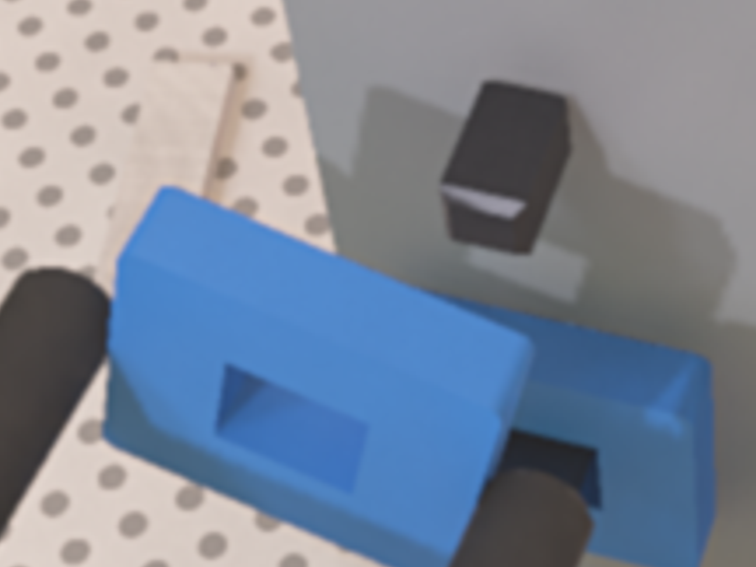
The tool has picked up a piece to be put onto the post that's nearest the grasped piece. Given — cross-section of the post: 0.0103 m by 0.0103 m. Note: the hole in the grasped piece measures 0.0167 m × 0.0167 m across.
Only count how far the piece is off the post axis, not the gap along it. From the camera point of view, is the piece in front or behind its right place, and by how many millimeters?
Behind, 6.4 mm
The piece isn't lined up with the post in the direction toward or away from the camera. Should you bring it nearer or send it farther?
Nearer
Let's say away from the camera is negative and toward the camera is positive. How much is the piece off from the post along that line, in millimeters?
-6.4 mm
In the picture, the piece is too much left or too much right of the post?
Too much left
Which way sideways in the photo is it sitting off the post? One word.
left
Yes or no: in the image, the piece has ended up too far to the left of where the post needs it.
Yes
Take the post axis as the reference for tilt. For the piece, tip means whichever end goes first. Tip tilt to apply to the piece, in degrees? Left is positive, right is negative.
+4°
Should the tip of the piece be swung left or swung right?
It should be swung left.
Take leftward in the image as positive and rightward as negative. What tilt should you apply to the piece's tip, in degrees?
4°
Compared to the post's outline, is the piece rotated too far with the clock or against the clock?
with
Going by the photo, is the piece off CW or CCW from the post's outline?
It's off 13° CW.
